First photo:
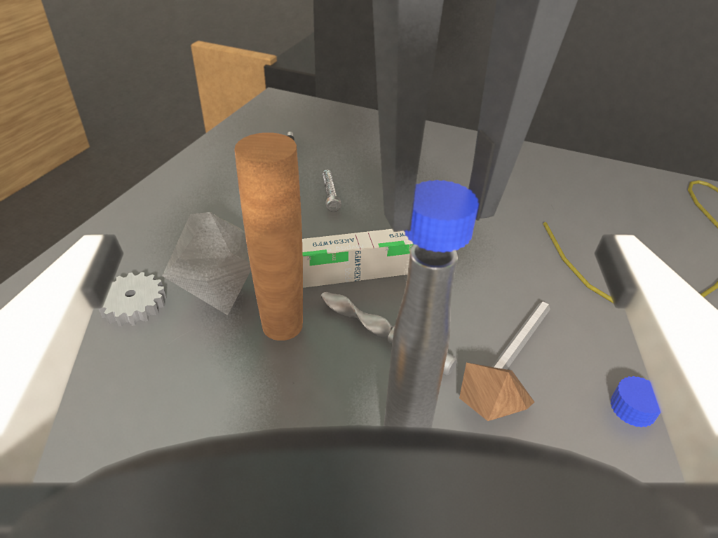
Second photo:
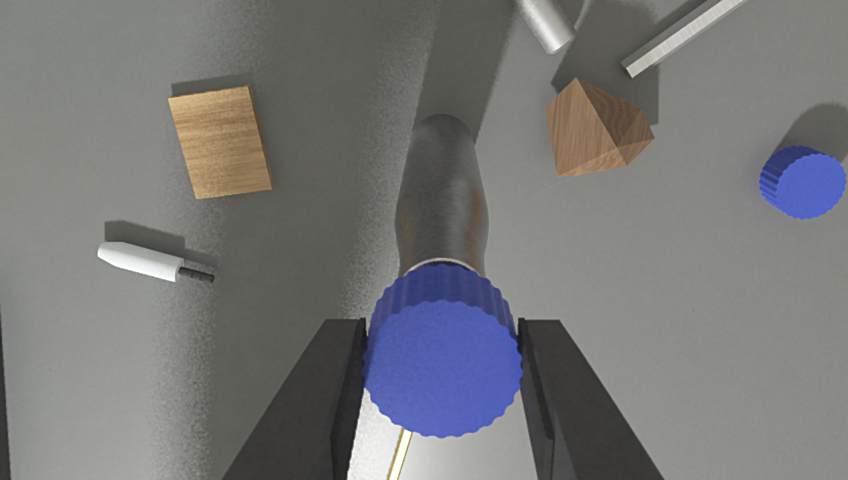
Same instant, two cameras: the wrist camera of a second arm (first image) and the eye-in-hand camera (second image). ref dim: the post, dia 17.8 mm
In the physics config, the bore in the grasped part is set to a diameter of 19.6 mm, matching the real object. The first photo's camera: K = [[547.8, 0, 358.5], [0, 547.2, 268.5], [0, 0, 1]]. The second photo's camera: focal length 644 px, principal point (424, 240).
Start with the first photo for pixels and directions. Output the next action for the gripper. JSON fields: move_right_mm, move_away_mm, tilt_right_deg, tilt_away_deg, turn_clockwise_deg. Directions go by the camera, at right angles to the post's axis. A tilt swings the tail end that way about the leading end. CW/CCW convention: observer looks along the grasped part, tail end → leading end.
{"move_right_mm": 0.0, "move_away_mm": 0.0, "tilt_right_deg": 0, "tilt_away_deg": 0, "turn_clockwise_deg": 0}
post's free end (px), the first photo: (434, 252)
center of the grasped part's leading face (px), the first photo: (437, 230)
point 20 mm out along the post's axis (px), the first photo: (440, 208)
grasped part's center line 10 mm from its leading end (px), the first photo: (441, 207)
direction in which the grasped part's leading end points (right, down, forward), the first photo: [-0.03, 0.75, 0.66]
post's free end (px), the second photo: (441, 302)
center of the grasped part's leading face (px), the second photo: (441, 329)
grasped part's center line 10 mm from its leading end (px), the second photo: (441, 360)
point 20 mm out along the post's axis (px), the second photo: (442, 358)
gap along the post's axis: 10.6 mm
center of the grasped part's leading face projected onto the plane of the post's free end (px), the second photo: (441, 302)
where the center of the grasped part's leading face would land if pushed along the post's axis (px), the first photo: (434, 252)
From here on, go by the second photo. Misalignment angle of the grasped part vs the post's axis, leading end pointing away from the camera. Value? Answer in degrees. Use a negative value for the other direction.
0
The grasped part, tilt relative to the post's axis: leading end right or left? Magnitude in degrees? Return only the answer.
0°
